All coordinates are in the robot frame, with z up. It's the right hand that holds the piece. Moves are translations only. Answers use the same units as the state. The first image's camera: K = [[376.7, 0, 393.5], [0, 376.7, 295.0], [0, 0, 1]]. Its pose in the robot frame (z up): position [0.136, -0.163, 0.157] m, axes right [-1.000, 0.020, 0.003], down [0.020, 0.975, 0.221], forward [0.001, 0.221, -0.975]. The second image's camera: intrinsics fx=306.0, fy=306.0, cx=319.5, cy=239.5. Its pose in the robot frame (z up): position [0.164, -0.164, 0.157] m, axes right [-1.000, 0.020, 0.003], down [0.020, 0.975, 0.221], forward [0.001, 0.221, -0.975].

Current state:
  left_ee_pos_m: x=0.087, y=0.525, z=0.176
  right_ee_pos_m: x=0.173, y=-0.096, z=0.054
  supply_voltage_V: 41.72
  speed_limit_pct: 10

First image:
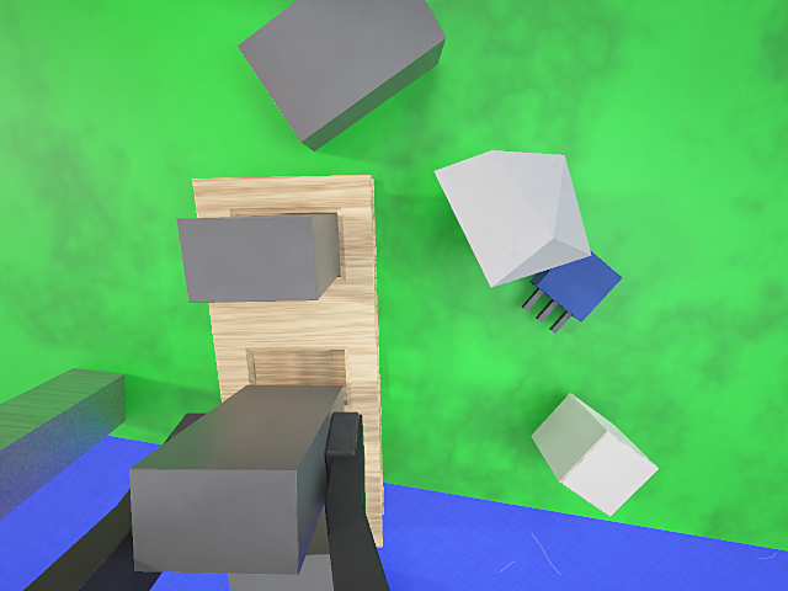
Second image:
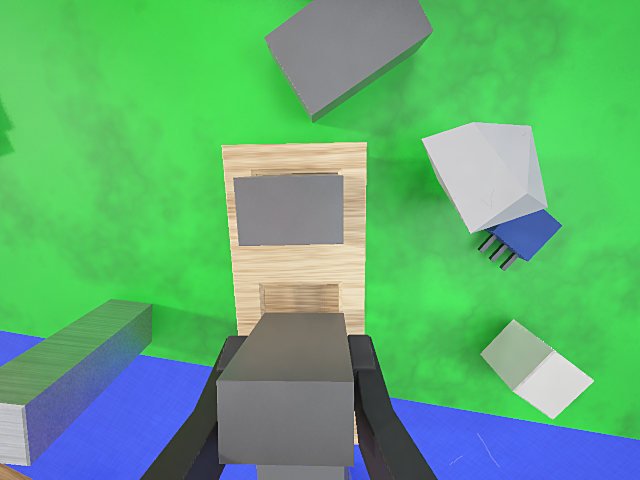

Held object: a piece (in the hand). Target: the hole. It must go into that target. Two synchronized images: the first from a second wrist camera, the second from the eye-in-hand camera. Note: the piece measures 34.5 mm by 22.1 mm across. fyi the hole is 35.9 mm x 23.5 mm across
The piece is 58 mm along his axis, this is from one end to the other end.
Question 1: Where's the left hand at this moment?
x=0.087, y=0.525, z=0.176

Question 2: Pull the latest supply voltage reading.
41.72 V

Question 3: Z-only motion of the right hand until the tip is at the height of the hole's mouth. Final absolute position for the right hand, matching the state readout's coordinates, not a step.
x=0.173, y=-0.096, z=0.039
